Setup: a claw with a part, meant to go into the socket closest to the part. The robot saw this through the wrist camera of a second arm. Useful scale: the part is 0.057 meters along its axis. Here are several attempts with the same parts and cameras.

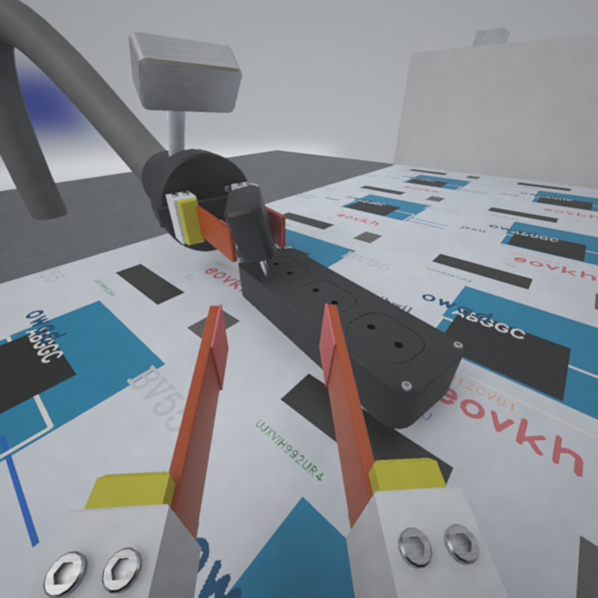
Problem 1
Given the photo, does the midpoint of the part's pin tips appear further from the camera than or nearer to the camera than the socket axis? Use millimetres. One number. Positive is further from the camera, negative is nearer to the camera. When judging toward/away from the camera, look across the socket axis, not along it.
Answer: -5.9
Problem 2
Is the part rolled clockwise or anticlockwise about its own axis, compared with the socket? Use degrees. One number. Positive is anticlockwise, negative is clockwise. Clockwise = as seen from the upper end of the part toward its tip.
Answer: -31
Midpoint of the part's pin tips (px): (267, 268)

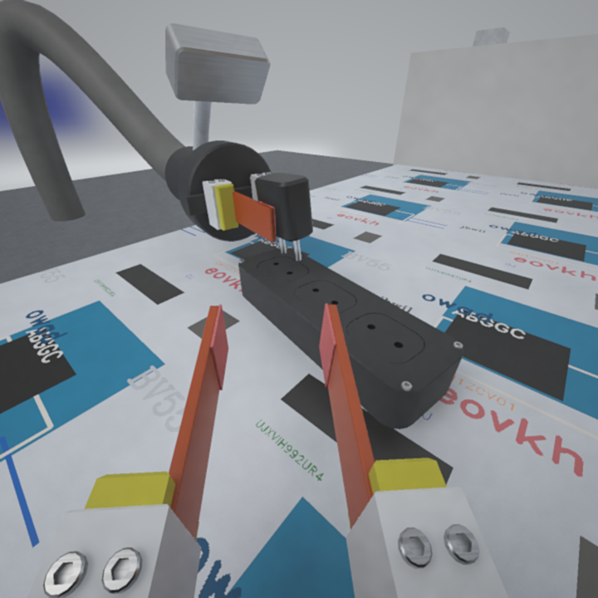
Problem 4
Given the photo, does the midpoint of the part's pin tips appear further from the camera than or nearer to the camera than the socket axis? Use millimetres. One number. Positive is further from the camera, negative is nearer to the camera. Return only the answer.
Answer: -2.0
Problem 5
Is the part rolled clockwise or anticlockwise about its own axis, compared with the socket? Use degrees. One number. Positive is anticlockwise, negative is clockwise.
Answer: 0
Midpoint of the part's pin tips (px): (290, 256)
